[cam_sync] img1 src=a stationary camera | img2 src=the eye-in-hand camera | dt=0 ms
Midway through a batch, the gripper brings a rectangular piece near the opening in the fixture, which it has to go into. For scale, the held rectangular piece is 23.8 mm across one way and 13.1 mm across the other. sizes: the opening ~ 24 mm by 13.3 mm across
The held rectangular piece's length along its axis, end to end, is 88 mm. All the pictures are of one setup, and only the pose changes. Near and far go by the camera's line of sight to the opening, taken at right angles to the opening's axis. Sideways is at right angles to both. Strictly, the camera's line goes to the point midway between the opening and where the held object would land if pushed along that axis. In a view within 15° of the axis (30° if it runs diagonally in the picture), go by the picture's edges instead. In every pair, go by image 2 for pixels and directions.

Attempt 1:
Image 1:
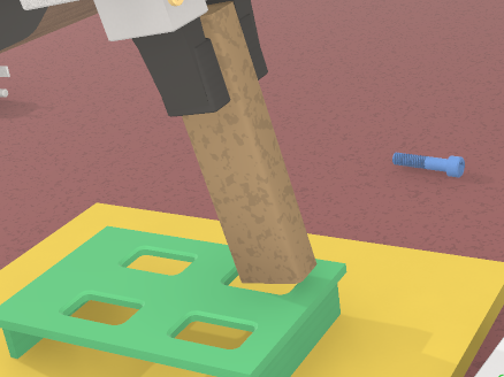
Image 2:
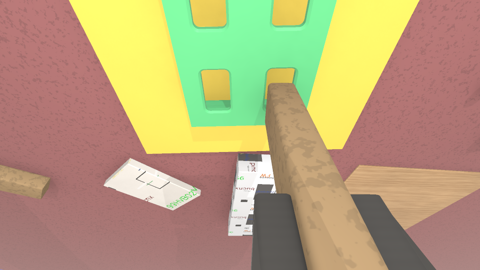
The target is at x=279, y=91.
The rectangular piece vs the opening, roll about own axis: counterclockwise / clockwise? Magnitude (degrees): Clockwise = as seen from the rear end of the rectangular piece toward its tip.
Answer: 1 degree clockwise
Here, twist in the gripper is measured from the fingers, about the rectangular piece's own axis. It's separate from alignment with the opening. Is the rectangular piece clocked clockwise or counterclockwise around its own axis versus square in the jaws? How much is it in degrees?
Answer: 0 degrees
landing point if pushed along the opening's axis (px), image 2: x=278, y=101
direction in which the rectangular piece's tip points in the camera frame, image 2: [0.01, -0.58, 0.81]
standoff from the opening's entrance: 2.8 mm

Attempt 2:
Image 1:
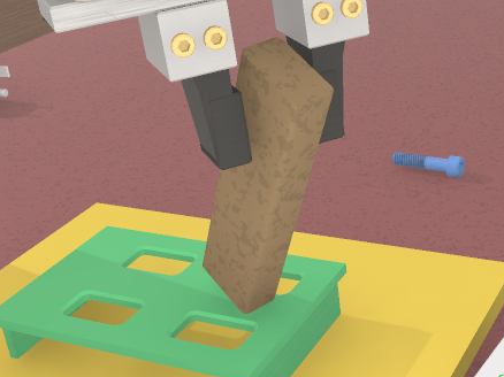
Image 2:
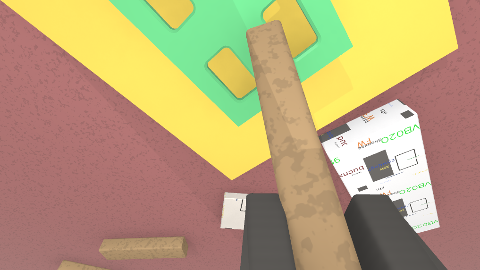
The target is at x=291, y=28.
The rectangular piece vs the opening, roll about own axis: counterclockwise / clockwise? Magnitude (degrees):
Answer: 23 degrees clockwise
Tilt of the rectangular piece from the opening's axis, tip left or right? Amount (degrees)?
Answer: 7 degrees left
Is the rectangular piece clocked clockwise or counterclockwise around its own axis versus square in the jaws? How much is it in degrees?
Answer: 15 degrees counterclockwise
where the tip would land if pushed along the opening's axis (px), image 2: x=266, y=46
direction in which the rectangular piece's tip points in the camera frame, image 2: [-0.13, -0.89, 0.44]
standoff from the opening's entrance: 5.7 mm

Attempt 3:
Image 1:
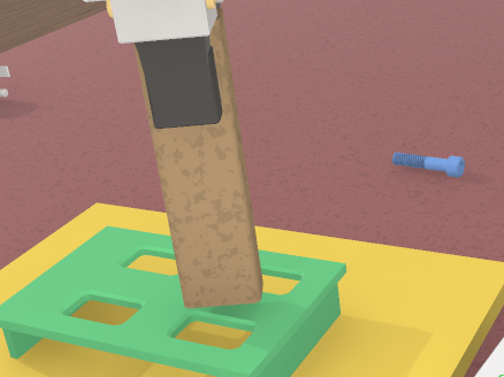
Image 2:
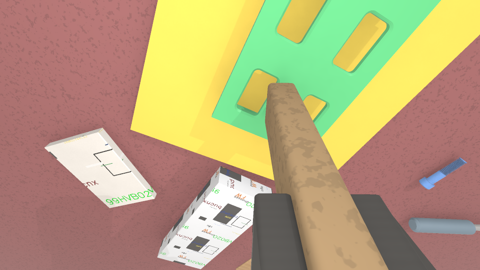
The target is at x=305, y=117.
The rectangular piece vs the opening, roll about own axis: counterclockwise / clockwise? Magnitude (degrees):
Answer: 25 degrees counterclockwise
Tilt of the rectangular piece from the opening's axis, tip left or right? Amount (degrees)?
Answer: 0 degrees
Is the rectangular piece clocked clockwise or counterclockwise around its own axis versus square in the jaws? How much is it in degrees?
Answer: 0 degrees
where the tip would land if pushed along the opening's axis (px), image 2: x=277, y=100
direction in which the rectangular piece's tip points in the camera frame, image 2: [0.01, -0.58, 0.81]
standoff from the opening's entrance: 5.0 mm

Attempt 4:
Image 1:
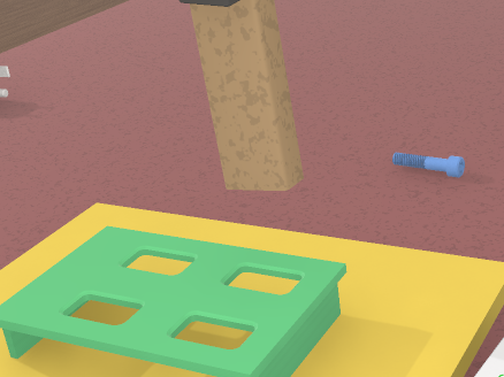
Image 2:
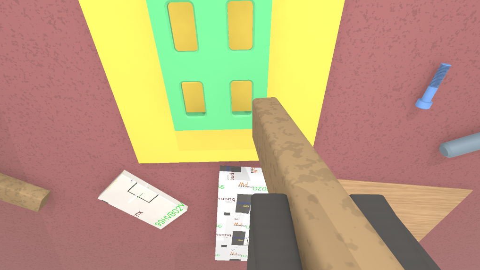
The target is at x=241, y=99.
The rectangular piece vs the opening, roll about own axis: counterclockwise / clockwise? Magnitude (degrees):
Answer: 0 degrees
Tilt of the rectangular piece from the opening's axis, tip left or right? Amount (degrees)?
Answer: 5 degrees left
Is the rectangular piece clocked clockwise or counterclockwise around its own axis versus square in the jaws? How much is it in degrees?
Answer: 2 degrees counterclockwise
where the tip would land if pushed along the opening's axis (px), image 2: x=259, y=97
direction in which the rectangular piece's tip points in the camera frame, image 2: [-0.09, -0.47, 0.88]
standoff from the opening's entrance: 29.1 mm
